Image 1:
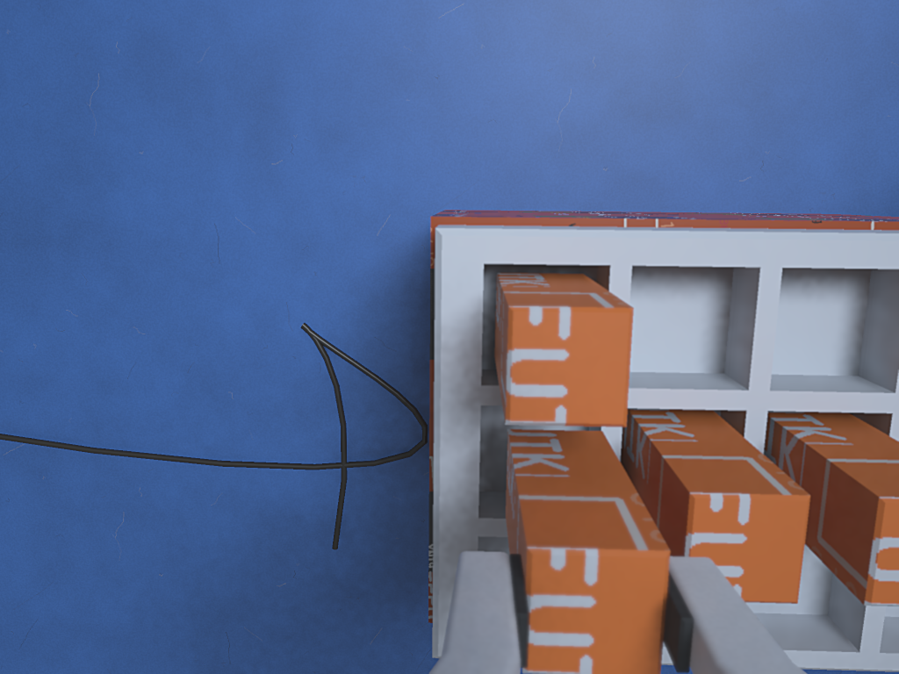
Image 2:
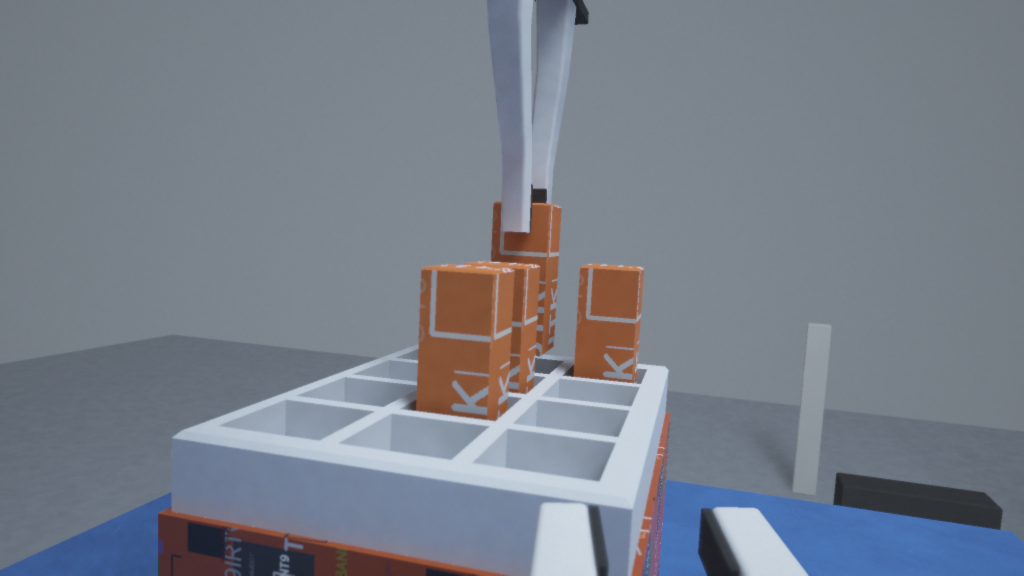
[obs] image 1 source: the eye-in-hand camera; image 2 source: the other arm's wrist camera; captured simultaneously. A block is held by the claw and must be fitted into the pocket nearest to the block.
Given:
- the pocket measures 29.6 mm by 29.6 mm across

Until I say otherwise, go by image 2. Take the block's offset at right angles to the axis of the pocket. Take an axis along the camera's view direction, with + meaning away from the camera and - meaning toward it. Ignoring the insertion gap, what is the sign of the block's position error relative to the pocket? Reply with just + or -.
-

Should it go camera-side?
No.
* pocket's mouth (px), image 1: [539, 463]
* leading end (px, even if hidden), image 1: [553, 473]
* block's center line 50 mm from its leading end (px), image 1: [587, 587]
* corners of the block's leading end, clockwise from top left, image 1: [511, 431], [598, 433], [594, 514], [508, 512]
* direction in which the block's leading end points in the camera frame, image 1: [0.03, -0.19, 0.98]
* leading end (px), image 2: [521, 349]
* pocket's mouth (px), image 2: [521, 363]
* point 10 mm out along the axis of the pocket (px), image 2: [522, 339]
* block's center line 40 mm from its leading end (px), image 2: [526, 250]
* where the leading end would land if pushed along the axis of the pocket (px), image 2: [520, 364]
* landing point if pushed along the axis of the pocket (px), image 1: [550, 463]
